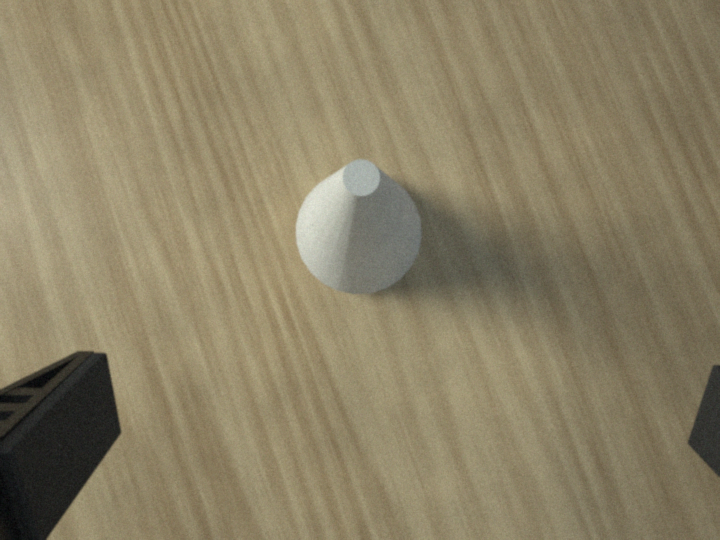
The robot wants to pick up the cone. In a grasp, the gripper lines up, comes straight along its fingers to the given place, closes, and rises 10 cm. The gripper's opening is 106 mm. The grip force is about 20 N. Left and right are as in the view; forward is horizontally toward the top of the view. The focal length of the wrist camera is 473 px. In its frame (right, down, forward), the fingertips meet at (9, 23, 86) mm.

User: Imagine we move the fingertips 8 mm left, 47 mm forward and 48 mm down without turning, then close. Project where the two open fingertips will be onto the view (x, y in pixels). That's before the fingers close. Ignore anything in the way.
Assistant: (179, 198) and (543, 206)

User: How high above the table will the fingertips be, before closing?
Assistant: 70 mm

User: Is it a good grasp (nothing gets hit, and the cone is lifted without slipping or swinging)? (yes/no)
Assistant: yes

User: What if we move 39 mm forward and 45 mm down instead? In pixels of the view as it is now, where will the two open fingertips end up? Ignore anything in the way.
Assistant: (201, 225) and (576, 233)

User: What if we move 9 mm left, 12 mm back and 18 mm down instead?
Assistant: (112, 433) and (598, 442)
